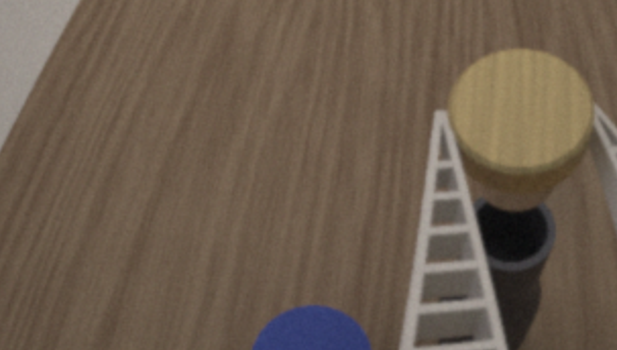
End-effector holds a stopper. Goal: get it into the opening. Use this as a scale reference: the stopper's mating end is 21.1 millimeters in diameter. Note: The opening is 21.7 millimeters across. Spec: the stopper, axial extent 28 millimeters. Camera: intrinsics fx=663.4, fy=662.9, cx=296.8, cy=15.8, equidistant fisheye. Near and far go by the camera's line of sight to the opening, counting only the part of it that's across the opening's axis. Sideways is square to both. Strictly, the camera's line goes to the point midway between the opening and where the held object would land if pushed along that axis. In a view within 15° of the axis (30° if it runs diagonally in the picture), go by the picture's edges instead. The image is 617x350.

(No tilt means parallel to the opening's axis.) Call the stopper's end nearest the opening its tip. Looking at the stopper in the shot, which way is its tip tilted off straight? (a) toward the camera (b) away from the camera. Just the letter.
b
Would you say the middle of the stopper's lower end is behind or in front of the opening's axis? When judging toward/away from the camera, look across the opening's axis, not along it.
In front
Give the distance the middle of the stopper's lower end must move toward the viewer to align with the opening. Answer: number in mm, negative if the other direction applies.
-6.2
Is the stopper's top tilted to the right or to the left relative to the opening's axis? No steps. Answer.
Left
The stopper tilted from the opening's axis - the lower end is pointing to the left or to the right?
Right
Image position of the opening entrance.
(510, 228)
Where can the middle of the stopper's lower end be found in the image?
(515, 171)
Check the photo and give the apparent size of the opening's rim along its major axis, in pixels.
76
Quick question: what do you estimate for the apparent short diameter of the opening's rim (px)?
67
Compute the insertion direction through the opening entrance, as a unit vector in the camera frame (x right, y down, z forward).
[0.13, 0.73, 0.67]
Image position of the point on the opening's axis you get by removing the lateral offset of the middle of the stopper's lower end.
(530, 152)
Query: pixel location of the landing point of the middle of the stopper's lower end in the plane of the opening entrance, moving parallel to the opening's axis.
(497, 245)
